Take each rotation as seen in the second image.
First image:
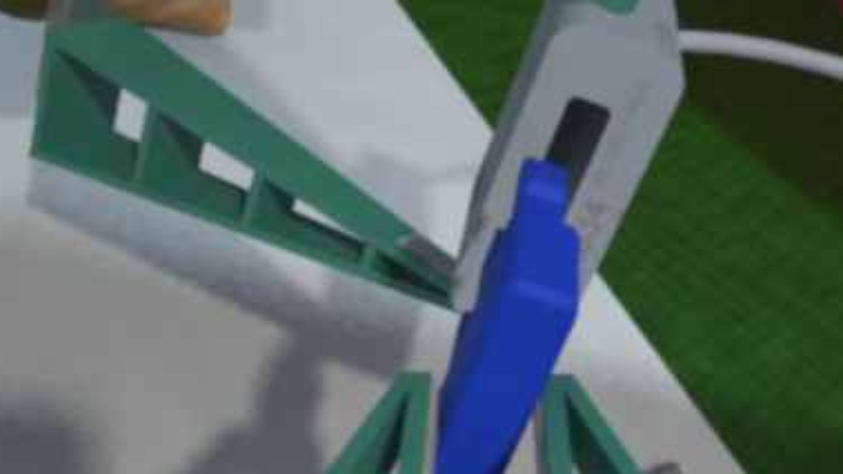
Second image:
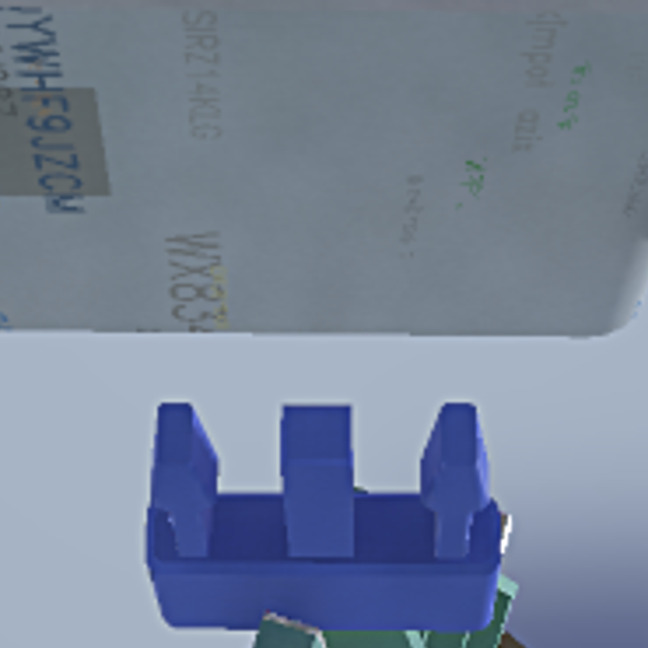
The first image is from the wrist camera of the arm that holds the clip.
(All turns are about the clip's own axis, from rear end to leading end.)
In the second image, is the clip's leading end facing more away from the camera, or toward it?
Toward
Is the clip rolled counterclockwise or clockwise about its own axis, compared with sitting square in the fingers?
Counterclockwise
